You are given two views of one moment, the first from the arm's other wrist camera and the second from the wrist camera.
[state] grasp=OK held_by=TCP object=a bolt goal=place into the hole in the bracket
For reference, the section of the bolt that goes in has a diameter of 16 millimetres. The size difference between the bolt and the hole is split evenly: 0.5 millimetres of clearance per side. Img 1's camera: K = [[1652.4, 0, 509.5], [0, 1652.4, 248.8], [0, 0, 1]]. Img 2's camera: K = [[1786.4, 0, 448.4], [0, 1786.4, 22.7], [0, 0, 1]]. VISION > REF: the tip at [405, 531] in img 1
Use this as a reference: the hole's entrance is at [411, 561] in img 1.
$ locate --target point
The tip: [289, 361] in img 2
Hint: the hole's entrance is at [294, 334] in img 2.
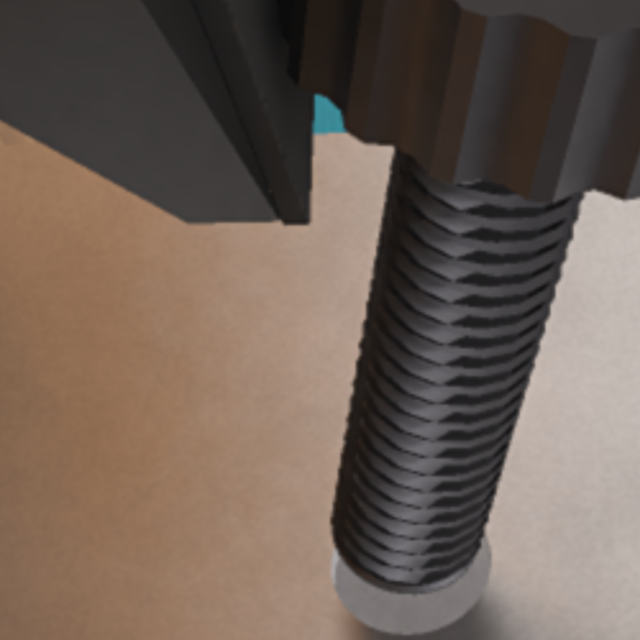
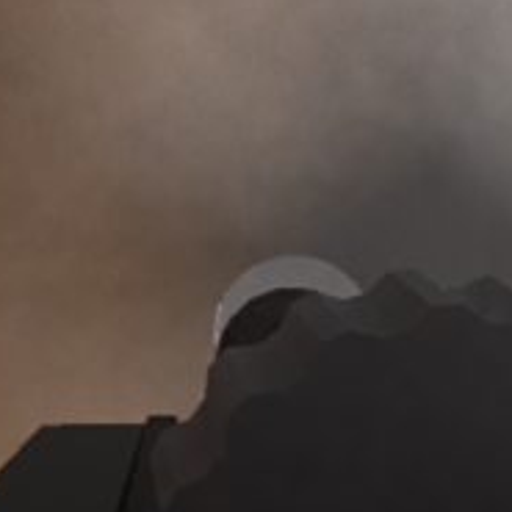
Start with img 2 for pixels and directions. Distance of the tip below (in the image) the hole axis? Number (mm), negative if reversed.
+1.0

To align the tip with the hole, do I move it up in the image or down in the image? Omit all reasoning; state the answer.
up

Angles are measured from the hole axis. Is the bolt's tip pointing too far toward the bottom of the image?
Yes

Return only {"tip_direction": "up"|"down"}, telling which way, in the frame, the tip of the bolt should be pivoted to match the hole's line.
{"tip_direction": "up"}

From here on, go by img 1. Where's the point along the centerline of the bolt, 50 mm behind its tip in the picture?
[486, 181]

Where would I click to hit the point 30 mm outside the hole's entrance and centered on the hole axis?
[386, 393]

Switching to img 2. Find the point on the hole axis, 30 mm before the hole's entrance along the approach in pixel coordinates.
[268, 414]

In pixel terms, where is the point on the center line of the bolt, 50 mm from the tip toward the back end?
[374, 491]

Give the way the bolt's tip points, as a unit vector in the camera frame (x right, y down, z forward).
[-0.22, -0.01, 0.98]

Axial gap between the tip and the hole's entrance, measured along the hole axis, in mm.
7.6 mm

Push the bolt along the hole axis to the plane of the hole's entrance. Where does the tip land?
[295, 343]

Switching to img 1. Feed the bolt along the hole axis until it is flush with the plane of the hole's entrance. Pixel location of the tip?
[411, 569]
